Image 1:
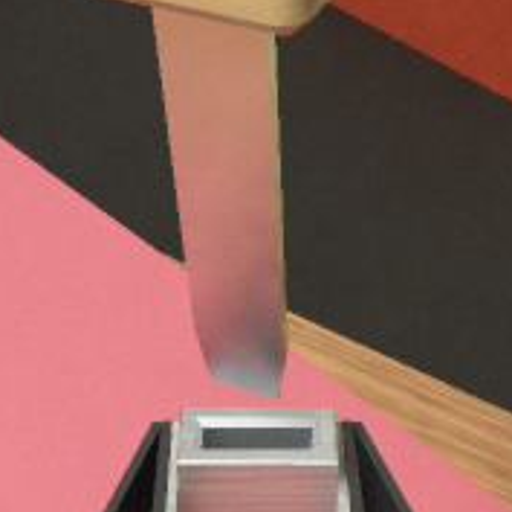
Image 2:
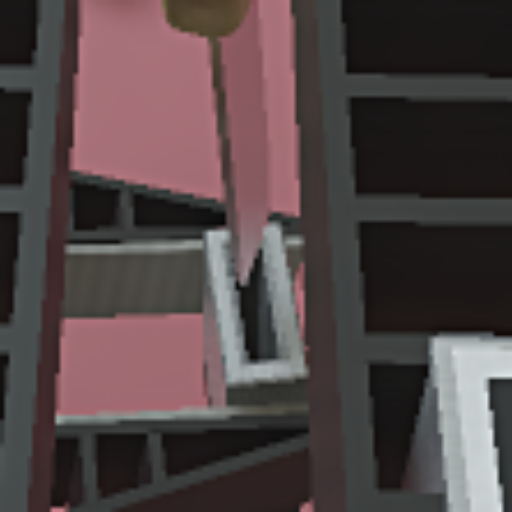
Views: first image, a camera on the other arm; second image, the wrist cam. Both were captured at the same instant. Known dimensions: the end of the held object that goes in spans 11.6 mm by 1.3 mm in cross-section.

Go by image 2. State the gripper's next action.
Tilt the held object's back end 4° right and 3° toward the camera, pivoting on its leading end. Twist it 27° counterclockwise, as seen from its back end. Shift the held object 1.6 mm toward the camera. Then guide it straight in.

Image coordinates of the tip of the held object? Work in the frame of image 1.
(244, 387)

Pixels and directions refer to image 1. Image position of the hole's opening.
(257, 433)

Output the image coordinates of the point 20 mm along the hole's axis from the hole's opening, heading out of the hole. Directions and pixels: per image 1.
(258, 310)

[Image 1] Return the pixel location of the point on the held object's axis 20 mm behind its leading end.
(233, 260)

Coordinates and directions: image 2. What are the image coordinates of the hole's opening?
(254, 300)

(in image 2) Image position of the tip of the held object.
(254, 251)

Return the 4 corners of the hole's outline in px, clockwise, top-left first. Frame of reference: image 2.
(230, 248), (261, 245), (280, 354), (247, 358)

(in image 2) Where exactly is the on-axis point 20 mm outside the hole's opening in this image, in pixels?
(258, 205)

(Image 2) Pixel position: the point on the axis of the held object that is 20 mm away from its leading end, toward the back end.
(245, 145)

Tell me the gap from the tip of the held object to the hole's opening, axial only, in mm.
7.9 mm

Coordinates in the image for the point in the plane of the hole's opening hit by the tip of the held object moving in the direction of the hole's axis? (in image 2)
(253, 287)

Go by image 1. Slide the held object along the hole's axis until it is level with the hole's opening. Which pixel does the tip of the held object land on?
(244, 433)

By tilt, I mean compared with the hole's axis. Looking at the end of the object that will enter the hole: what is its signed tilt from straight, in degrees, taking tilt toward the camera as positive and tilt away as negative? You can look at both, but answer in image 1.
-4°

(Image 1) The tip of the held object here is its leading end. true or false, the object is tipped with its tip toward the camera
false
